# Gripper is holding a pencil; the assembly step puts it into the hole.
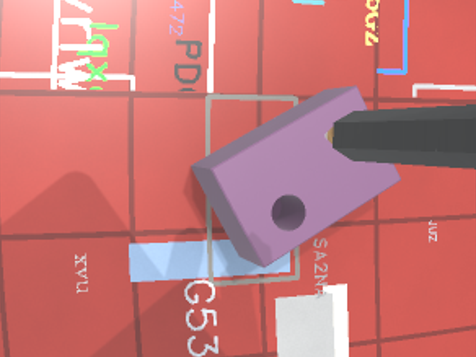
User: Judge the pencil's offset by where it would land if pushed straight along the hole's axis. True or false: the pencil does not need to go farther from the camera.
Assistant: False
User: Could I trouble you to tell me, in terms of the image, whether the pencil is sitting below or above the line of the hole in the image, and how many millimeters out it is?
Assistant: Above, 22.1 mm
